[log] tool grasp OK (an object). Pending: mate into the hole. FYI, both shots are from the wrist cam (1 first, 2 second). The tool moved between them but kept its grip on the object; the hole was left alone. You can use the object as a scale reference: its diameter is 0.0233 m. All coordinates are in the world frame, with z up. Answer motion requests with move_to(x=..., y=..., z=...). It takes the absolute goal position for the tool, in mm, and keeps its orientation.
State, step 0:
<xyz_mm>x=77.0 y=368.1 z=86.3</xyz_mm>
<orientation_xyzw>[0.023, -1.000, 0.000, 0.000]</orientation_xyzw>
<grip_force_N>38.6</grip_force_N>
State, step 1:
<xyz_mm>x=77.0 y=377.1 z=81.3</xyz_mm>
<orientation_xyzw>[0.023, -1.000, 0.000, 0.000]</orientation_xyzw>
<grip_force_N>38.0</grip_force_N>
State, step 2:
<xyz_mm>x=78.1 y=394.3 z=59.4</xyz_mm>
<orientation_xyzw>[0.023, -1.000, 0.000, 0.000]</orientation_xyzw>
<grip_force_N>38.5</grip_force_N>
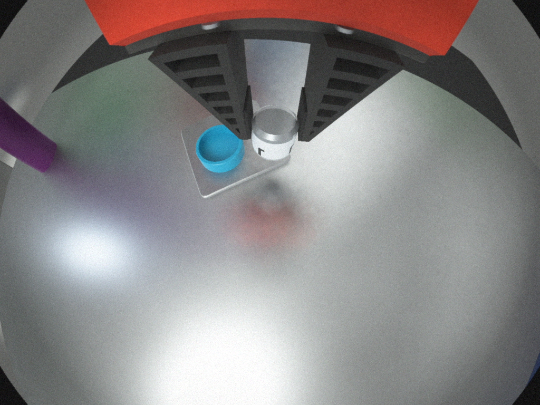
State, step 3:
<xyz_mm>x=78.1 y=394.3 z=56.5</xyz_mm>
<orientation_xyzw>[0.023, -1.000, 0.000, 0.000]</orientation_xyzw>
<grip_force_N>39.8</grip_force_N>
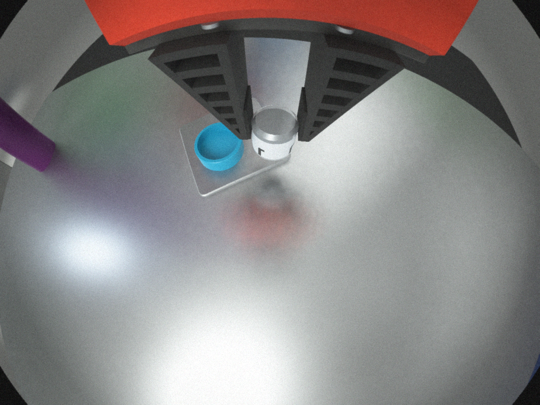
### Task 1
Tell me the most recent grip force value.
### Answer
39.8 N
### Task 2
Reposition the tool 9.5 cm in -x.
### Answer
move_to(x=-16.9, y=394.3, z=56.5)
